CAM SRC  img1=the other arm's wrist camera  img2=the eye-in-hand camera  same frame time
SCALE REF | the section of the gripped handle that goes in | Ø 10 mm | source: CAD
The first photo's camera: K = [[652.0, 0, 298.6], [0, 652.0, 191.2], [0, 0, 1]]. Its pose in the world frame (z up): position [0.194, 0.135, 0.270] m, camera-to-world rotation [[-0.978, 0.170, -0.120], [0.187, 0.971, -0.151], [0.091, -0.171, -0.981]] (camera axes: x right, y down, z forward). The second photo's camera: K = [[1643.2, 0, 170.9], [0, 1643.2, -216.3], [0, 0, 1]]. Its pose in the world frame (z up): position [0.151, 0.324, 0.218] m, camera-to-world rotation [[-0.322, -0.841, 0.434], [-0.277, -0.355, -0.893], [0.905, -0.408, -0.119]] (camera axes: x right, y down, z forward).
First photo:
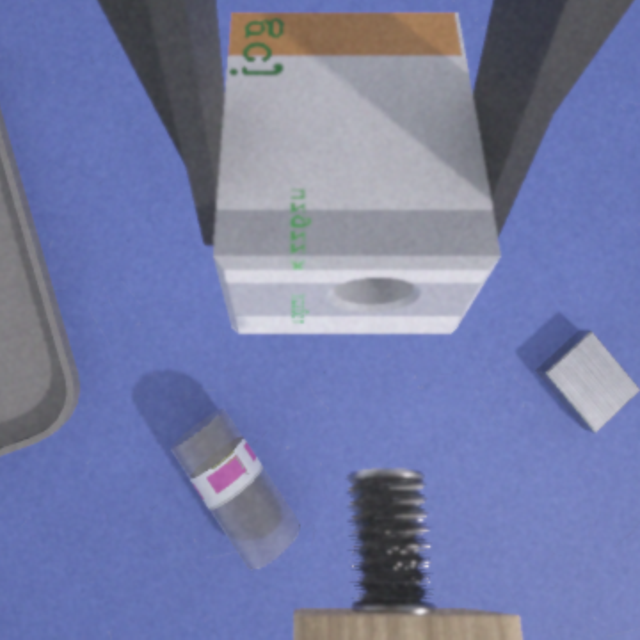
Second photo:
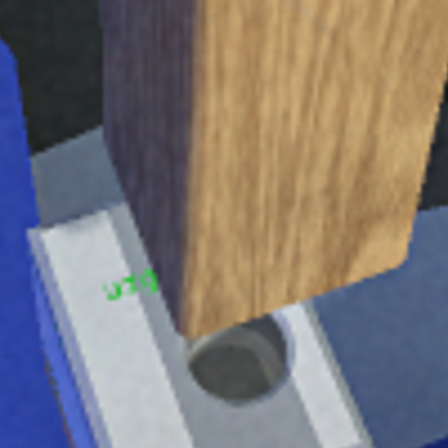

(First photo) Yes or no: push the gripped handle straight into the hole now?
Yes. It's lined up and straight, so push it straight in.
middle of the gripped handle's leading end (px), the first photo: (385, 473)
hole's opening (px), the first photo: (373, 295)
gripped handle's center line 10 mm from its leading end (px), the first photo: (391, 567)
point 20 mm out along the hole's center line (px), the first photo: (383, 444)
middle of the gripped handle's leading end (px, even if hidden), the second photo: (245, 257)
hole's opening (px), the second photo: (236, 347)
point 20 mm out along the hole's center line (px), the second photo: (243, 271)
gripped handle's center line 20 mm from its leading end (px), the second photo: (254, 164)
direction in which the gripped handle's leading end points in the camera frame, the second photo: [-0.01, 0.64, 0.76]
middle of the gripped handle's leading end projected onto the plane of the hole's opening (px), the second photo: (236, 347)
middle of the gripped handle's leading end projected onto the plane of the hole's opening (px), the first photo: (373, 295)
